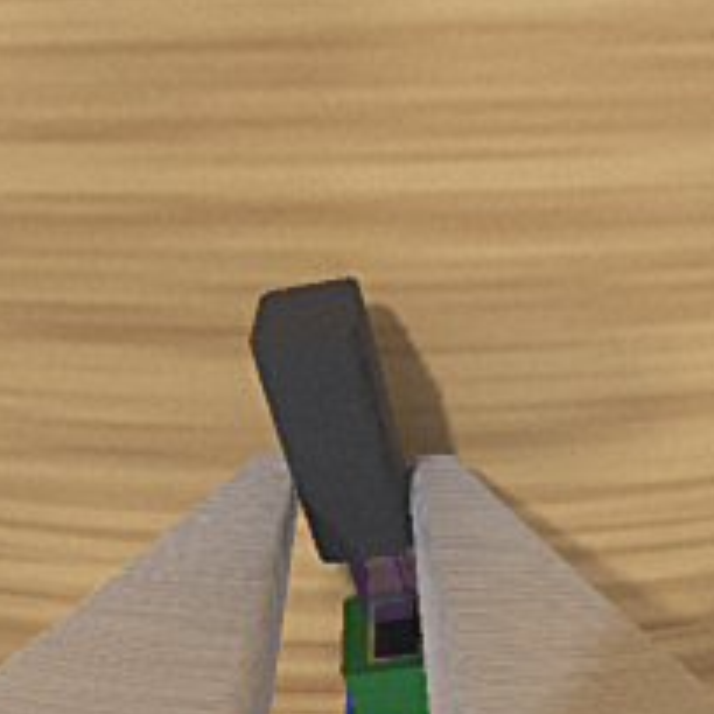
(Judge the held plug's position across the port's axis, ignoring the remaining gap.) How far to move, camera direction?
3 mm toward the camera.

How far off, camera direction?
3 mm too far from the camera.
